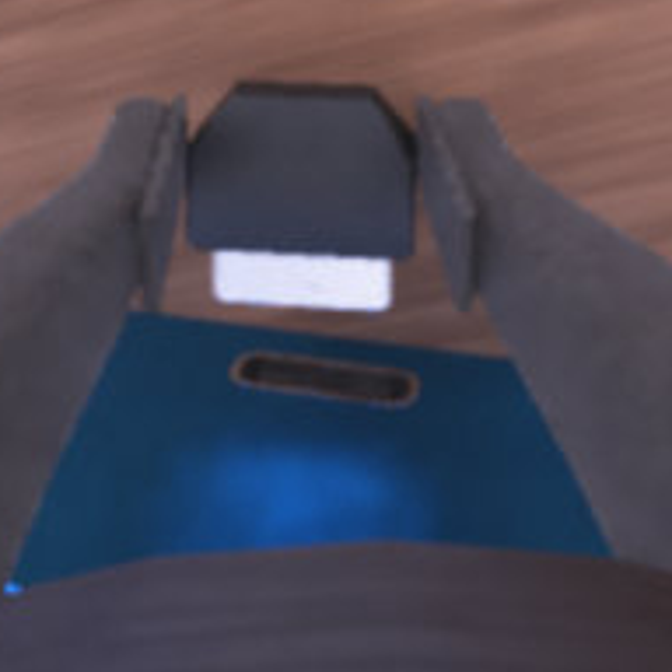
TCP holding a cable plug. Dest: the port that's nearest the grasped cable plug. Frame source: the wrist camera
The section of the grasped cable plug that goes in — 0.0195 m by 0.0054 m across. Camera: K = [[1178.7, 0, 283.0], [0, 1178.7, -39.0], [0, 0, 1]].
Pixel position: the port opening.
(324,378)
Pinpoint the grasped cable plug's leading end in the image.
(302,294)
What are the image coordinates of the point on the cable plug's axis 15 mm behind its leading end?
(303,167)
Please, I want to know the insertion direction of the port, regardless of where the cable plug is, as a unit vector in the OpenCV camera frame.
[0.00, 0.98, 0.19]
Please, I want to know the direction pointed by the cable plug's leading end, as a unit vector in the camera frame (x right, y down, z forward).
[0.00, 0.98, 0.19]
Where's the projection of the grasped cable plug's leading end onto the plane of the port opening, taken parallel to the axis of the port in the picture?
(301,386)
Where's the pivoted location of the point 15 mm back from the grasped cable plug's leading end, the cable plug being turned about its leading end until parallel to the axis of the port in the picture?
(302,167)
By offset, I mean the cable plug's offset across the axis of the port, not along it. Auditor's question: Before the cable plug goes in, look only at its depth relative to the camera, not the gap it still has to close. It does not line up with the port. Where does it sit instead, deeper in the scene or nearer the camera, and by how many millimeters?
Nearer the camera, 1.8 mm
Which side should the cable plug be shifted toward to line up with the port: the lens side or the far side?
the far side
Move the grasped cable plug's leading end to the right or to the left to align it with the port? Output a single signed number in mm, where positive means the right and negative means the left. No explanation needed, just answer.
2.5
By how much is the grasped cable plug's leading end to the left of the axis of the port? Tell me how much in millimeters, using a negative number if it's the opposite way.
2.5
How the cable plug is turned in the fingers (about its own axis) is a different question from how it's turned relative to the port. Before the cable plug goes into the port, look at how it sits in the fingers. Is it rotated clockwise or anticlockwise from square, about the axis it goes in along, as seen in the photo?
It's rotated clockwise from square.
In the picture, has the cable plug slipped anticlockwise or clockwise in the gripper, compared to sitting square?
clockwise
